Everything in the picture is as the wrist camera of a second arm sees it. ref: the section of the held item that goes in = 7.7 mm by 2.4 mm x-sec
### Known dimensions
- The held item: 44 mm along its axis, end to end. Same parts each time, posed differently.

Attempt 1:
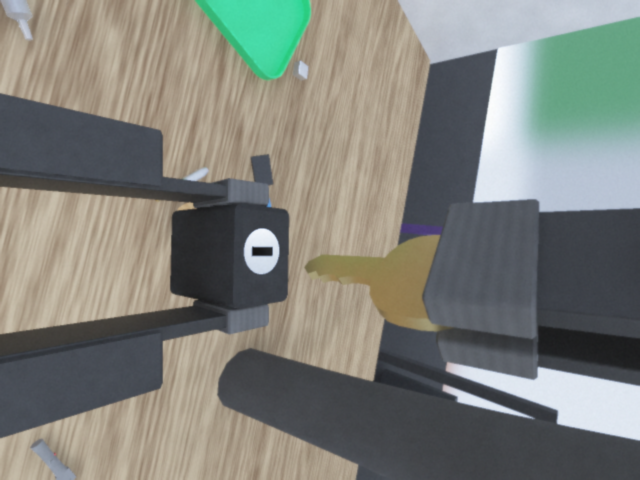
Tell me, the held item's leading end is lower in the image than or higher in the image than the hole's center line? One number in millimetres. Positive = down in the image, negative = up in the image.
4
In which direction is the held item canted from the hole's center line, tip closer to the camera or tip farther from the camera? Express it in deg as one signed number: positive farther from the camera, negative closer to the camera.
5
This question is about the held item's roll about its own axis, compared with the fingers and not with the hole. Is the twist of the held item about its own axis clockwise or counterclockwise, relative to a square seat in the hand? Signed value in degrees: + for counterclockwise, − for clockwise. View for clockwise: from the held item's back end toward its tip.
0
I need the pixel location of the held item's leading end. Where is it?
(308, 267)

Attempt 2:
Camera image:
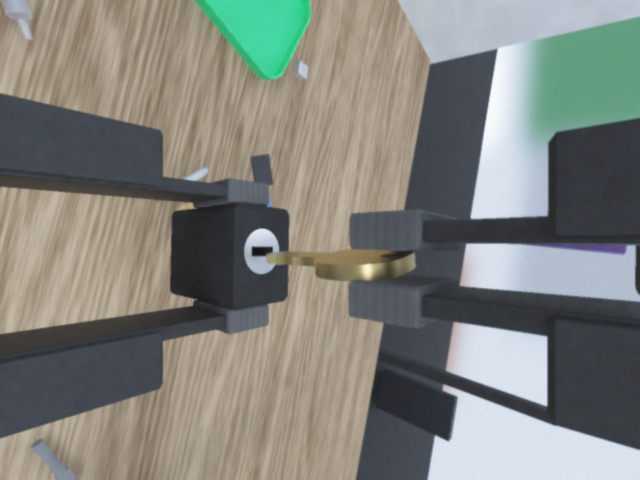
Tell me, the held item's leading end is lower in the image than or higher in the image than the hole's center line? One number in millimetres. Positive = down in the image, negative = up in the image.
2
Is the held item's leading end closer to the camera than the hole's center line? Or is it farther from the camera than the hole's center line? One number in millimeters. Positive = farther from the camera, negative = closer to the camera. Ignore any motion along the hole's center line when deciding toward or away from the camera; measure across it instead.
0
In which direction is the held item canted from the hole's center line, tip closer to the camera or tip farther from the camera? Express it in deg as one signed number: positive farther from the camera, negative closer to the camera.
1
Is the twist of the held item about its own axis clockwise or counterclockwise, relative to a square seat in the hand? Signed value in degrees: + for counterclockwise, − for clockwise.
10
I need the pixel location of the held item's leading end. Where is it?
(269, 257)

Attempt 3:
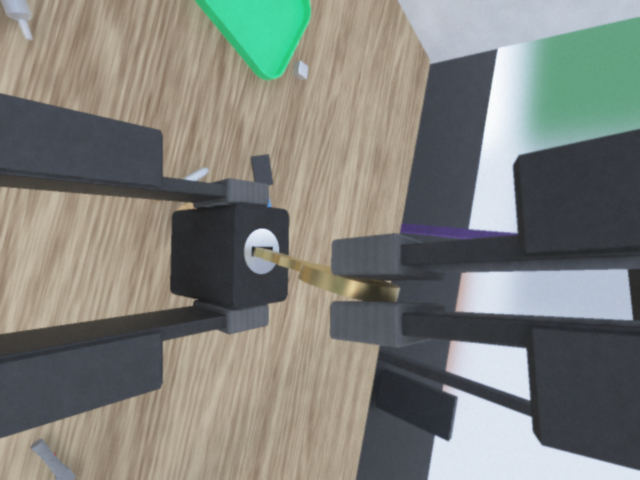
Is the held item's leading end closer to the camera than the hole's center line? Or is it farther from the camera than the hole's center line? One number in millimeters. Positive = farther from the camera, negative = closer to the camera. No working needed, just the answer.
-3
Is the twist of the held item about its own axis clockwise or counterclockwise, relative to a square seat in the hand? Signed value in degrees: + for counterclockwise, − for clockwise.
0
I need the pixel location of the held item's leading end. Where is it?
(256, 251)
